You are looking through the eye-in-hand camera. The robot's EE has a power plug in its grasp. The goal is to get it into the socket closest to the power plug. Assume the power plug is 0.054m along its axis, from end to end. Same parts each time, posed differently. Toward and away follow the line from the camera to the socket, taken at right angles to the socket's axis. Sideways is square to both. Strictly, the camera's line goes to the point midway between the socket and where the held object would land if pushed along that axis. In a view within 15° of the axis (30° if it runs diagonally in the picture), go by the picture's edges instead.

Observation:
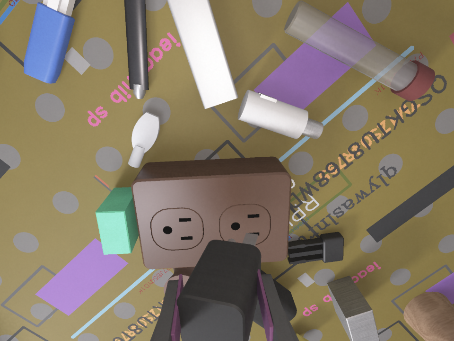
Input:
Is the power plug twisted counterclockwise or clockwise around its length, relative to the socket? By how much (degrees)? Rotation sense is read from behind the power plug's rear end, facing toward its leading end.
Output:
0°
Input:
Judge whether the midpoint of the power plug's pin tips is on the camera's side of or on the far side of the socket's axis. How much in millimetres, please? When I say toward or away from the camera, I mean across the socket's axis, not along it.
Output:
3.0 mm to the camera's side
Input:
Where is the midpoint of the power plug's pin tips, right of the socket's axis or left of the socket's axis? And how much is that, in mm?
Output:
3.3 mm left
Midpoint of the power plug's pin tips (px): (242, 243)
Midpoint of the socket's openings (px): (245, 225)

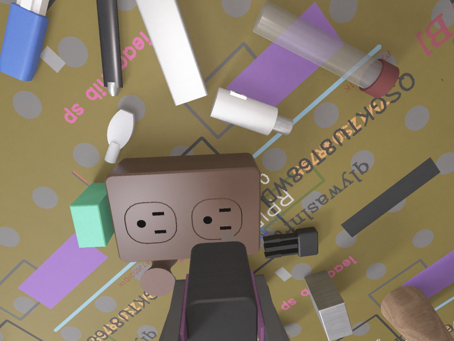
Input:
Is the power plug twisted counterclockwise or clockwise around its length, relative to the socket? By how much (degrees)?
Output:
0°
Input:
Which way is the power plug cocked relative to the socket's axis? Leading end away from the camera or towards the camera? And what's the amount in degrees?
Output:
0°
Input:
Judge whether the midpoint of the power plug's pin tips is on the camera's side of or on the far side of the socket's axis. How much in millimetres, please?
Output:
0.0 mm
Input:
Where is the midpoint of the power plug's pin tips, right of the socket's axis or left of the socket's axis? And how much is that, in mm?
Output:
0.0 mm
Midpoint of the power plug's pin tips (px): (218, 244)
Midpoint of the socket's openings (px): (217, 219)

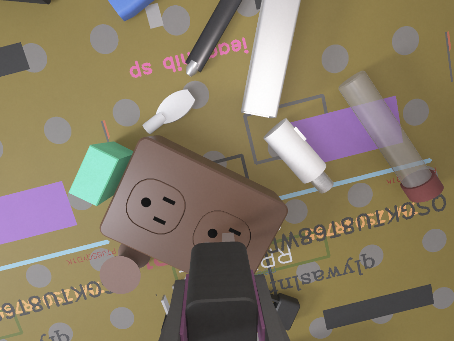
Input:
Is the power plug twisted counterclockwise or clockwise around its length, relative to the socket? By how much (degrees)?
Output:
28° counterclockwise
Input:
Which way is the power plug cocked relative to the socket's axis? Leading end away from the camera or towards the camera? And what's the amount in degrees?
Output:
11° towards
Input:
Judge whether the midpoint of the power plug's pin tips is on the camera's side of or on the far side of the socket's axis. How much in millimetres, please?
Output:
0.3 mm to the far side
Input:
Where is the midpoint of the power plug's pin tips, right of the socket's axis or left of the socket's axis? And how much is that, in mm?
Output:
2.0 mm left
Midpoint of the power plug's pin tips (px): (218, 244)
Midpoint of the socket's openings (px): (221, 237)

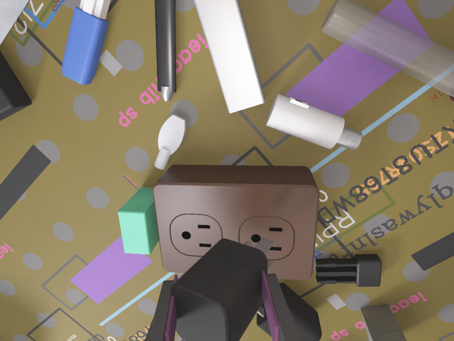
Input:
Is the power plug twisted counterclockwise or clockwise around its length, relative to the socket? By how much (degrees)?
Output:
0°
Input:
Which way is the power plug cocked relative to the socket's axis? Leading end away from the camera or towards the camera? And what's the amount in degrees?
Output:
0°
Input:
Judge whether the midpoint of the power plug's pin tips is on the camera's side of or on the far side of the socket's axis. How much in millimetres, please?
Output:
3.3 mm to the camera's side
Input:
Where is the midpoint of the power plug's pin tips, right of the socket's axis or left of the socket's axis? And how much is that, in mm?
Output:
3.8 mm left
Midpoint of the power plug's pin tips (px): (259, 247)
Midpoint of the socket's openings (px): (266, 238)

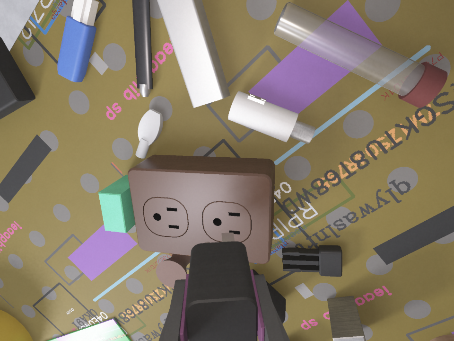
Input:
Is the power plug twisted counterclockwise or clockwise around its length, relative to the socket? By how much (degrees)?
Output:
0°
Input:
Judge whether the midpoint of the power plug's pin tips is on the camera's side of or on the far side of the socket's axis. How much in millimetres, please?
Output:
2.2 mm to the camera's side
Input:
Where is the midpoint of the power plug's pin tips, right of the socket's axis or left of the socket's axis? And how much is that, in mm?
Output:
0.7 mm right
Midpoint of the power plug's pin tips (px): (218, 244)
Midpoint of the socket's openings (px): (226, 222)

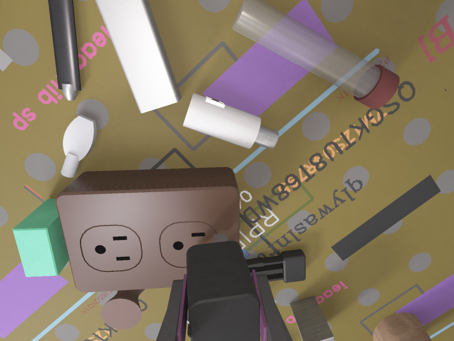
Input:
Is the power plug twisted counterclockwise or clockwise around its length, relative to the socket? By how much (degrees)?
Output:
1° counterclockwise
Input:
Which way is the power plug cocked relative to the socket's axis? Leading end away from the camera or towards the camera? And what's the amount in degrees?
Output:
1° away
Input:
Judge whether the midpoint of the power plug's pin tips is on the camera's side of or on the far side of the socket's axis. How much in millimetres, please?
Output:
0.8 mm to the camera's side
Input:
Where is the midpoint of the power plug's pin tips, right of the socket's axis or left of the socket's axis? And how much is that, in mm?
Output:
11.7 mm right
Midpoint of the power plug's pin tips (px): (210, 245)
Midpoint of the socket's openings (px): (189, 245)

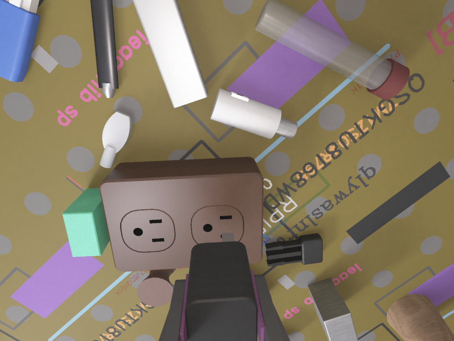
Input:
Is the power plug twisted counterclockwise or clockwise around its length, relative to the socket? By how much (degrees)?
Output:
0°
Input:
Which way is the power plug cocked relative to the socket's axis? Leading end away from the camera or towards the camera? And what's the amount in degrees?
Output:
0°
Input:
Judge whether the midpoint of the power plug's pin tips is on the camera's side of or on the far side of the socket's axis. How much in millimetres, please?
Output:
0.0 mm
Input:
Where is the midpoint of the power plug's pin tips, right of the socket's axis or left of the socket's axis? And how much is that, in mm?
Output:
0.0 mm
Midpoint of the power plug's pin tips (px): (218, 244)
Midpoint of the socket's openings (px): (217, 227)

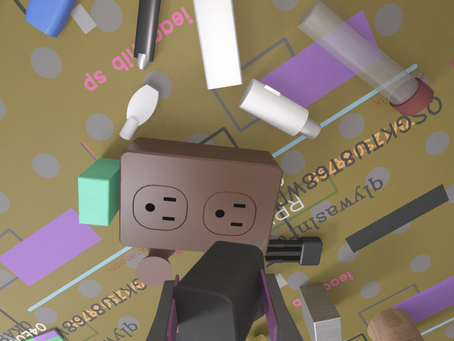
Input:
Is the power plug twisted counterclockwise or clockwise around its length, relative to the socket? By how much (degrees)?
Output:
14° counterclockwise
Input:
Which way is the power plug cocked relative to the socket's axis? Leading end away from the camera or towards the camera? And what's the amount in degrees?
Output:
8° away
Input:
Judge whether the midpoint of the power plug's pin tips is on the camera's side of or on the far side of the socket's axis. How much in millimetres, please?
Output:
9.9 mm to the far side
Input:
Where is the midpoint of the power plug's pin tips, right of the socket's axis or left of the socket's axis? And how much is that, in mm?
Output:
8.5 mm right
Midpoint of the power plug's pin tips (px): (251, 249)
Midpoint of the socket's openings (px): (229, 214)
